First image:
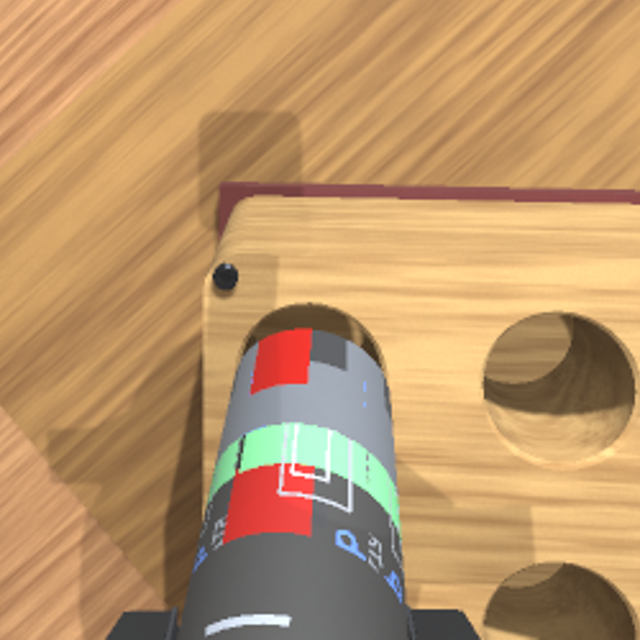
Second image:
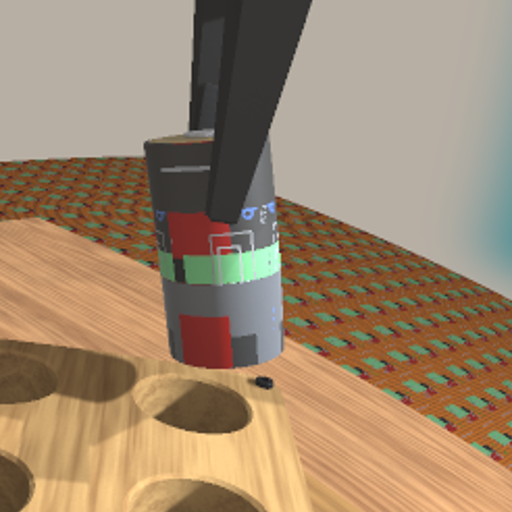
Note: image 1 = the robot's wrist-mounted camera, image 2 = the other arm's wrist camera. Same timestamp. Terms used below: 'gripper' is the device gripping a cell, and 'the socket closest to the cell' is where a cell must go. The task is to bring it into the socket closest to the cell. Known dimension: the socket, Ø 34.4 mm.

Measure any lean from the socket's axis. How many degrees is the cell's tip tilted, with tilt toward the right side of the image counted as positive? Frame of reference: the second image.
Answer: 15°

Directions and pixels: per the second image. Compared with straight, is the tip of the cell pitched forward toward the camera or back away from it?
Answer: The tip is pitched forward toward the camera.

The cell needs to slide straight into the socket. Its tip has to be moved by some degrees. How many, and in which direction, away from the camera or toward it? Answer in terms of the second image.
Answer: 2 degrees, away from the camera.

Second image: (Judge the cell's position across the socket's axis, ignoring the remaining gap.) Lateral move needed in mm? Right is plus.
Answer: -6.3 mm

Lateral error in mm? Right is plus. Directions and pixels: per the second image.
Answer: 6.3 mm
